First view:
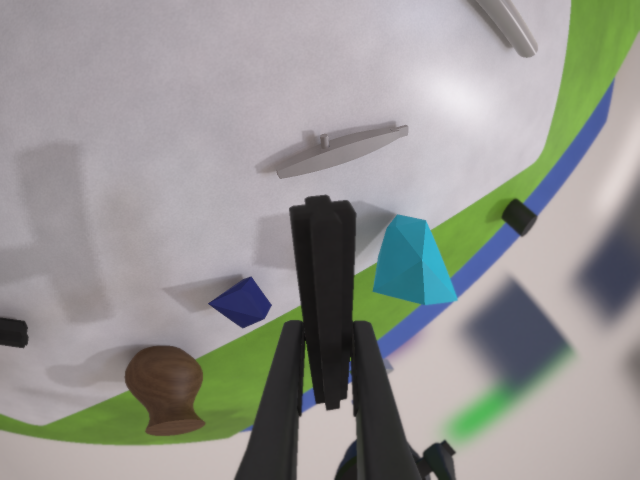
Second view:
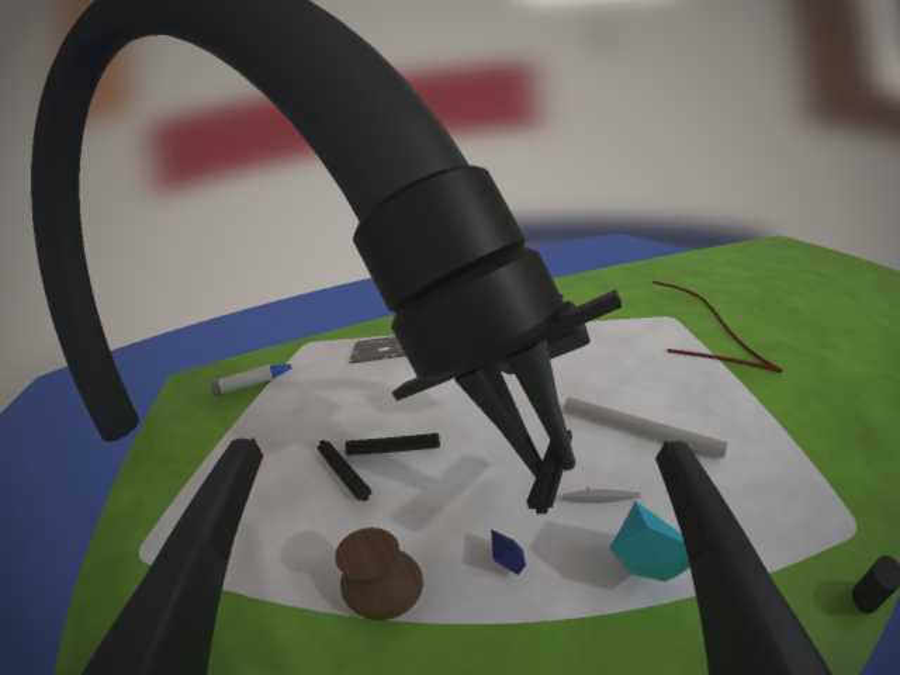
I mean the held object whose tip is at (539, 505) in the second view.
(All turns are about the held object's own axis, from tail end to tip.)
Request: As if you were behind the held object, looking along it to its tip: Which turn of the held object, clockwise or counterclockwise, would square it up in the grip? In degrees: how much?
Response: clockwise, 10 degrees
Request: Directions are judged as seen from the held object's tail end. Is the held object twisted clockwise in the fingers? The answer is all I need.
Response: no
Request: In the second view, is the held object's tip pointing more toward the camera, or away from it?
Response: toward
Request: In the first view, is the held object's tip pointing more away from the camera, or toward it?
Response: away
